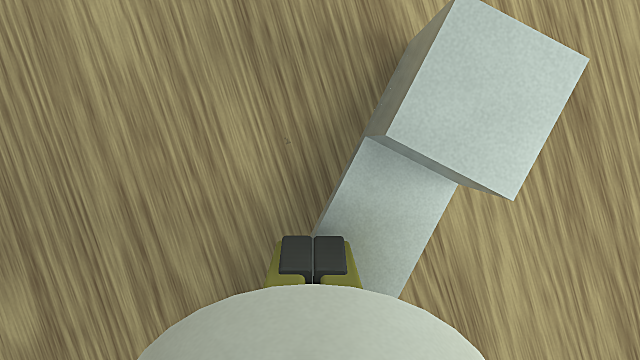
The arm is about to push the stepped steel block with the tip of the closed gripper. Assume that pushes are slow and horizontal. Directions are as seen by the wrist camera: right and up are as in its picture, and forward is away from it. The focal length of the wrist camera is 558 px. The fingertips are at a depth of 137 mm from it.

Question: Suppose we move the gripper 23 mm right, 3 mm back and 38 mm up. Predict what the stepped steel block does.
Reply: It slides, and turns clockwise by about 15° (seen from above).

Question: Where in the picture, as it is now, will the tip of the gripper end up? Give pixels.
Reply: (406, 125)

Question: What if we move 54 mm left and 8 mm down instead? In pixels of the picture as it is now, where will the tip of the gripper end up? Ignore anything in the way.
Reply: (95, 315)

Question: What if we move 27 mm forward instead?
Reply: (313, 265)

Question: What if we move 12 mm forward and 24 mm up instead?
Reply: (313, 184)

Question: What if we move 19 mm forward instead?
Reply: (313, 270)

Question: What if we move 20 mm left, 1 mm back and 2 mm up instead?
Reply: (232, 275)

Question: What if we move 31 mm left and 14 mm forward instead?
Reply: (200, 273)

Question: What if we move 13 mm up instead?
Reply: (312, 228)

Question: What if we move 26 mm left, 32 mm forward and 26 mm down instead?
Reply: (228, 347)
